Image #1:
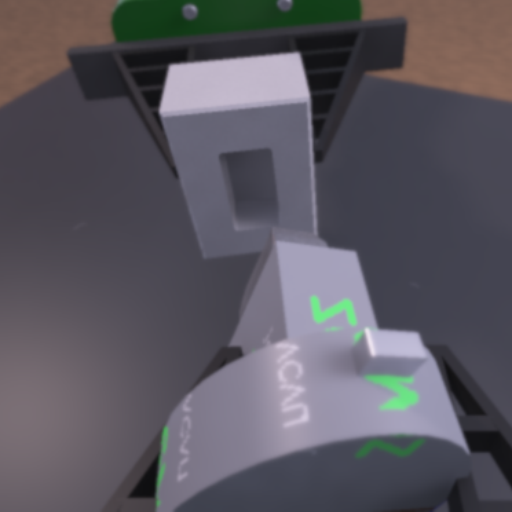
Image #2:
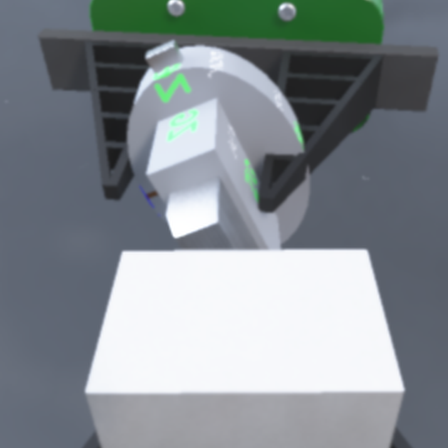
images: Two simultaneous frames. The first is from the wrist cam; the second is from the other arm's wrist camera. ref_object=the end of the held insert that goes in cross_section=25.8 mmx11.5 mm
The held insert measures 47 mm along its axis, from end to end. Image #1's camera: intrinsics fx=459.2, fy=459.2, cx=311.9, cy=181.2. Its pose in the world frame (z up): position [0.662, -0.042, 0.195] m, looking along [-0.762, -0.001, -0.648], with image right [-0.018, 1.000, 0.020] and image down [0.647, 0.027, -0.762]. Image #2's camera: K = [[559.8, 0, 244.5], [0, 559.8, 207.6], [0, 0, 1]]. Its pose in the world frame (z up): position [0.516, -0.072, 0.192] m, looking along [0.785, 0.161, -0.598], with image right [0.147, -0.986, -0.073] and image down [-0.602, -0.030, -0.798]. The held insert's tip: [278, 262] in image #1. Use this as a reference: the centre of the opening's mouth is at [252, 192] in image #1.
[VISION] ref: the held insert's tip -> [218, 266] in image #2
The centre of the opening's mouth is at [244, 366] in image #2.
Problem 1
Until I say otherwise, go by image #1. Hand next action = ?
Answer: Roll the held insert 23° counterclockwise, as seen from its back end. Shift the held insert 5.1 mm left. Then push it straight in.

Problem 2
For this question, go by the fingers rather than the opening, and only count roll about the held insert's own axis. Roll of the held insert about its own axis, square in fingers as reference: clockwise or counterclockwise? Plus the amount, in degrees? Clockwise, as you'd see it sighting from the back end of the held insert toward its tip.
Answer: 23° clockwise

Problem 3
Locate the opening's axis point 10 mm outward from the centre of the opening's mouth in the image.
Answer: [253, 219]

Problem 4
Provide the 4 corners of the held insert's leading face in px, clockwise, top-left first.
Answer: [272, 226], [314, 233], [283, 293], [245, 289]

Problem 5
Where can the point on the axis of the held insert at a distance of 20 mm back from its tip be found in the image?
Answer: [288, 345]

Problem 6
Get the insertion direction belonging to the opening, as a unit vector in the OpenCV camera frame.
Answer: [-0.13, -0.65, 0.75]

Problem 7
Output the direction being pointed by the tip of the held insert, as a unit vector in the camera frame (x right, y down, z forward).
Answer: [-0.15, -0.65, 0.75]

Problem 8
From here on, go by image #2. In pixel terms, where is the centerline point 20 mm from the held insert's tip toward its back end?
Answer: [220, 207]

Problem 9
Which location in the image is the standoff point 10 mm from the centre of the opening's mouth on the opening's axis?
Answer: [244, 320]

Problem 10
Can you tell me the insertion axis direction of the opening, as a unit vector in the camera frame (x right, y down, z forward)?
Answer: [0.00, 0.60, -0.80]

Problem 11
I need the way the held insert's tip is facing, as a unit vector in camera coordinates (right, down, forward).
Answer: [0.02, 0.60, -0.80]

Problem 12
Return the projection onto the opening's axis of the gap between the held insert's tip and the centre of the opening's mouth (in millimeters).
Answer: 24.3

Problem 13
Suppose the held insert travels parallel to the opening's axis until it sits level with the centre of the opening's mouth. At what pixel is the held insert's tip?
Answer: [213, 365]

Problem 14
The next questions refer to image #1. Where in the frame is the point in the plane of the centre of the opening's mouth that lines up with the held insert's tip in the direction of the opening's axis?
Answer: [271, 189]
